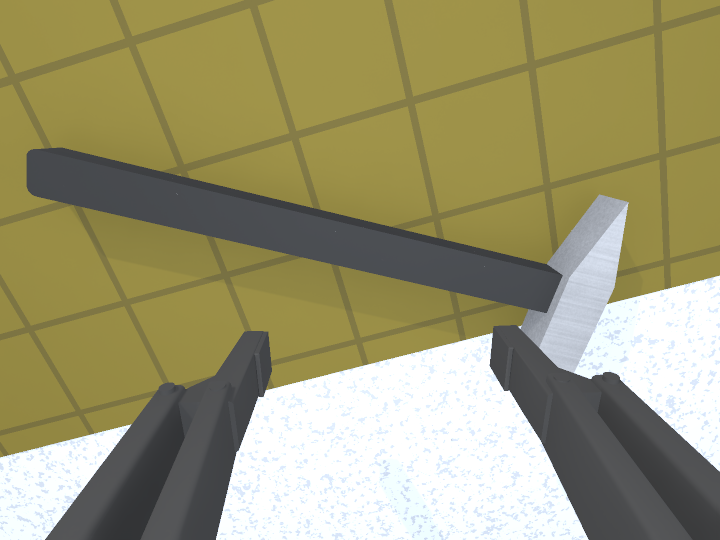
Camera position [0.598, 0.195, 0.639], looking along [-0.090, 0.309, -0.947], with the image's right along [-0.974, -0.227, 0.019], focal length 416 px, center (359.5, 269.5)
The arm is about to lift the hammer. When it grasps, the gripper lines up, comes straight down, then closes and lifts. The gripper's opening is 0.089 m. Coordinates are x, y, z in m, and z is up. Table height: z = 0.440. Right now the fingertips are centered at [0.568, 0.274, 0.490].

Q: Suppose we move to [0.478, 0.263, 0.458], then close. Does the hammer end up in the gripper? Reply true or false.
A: true

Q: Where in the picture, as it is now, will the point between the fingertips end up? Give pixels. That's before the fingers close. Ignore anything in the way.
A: [561, 330]

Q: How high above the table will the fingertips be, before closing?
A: 0.018 m

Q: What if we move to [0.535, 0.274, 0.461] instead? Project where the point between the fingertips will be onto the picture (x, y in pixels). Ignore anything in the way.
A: [442, 330]

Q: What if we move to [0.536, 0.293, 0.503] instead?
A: [449, 421]

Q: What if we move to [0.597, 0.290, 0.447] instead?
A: [312, 322]

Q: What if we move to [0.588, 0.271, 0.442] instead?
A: [338, 288]
